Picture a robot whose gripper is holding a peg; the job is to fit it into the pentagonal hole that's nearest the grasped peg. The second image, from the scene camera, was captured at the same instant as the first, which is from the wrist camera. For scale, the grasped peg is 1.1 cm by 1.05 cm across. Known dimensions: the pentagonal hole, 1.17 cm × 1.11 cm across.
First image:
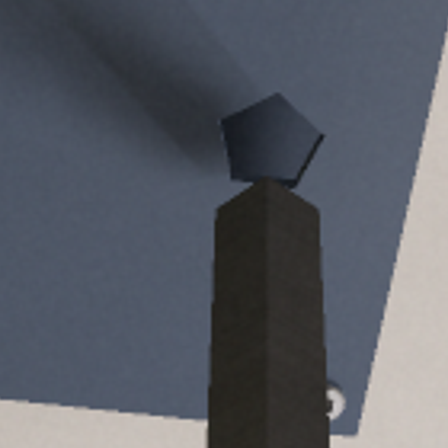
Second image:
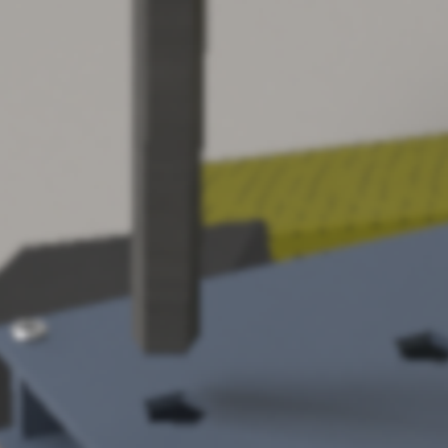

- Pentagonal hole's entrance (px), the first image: (269, 144)
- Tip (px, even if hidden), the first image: (267, 220)
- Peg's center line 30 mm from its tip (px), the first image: (268, 385)
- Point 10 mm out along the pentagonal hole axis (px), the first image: (273, 188)
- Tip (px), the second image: (165, 344)
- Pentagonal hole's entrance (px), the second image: (177, 408)
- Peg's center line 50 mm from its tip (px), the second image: (169, 36)
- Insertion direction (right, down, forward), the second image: [0.03, 0.82, 0.56]
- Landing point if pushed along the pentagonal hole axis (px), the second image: (165, 397)
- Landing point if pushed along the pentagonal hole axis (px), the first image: (264, 177)
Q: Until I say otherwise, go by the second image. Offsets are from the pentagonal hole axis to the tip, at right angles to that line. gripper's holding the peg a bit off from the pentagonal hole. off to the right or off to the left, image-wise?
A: to the left
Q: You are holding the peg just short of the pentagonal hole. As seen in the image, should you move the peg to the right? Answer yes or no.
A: Yes
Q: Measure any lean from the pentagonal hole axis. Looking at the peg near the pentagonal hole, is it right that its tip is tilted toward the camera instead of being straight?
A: Yes
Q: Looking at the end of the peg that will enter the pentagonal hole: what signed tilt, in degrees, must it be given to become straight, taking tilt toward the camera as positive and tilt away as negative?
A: -2°
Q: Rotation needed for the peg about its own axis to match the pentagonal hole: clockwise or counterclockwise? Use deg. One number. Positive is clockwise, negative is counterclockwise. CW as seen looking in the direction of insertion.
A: 10
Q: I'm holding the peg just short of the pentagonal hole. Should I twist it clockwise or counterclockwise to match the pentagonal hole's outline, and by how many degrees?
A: Clockwise, 10 degrees.
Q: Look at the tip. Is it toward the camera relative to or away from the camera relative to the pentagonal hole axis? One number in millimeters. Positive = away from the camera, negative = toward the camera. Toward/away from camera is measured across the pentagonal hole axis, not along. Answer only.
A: 3.7
